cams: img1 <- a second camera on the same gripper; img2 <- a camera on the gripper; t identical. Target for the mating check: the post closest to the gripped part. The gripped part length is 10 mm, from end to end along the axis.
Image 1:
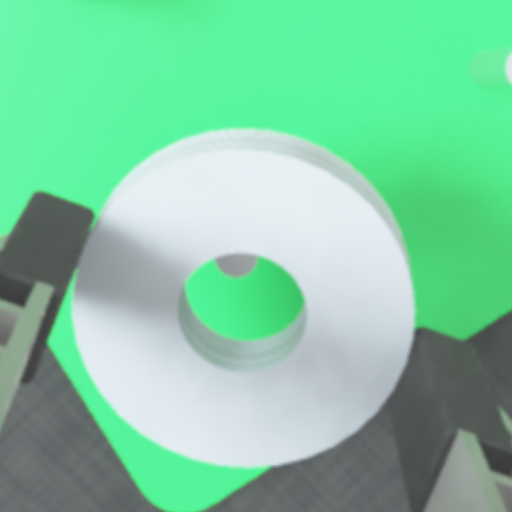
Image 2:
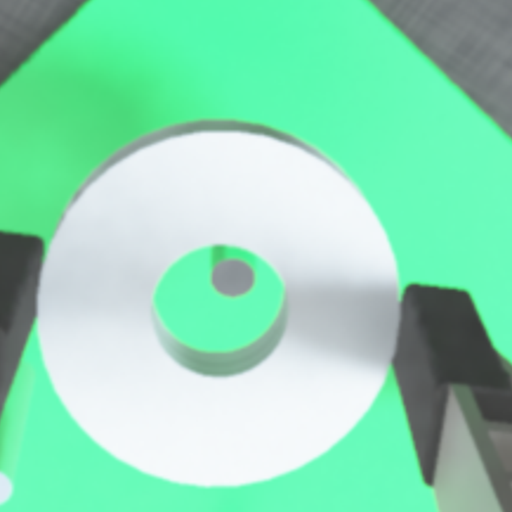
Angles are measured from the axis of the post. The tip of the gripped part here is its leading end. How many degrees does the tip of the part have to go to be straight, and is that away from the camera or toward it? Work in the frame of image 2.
16°, toward the camera
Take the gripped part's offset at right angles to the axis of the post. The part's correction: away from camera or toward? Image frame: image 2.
Away from the camera.
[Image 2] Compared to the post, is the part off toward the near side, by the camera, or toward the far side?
Toward the near side, 3 mm.
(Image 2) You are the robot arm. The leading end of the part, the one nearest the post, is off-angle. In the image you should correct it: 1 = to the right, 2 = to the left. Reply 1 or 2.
1
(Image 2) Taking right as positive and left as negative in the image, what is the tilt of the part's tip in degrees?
-2°
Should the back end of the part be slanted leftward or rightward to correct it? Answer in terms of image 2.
It should be slanted leftward.
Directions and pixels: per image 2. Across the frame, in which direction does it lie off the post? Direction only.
left
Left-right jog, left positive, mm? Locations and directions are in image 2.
-2 mm
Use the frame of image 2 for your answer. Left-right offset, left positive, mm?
2 mm
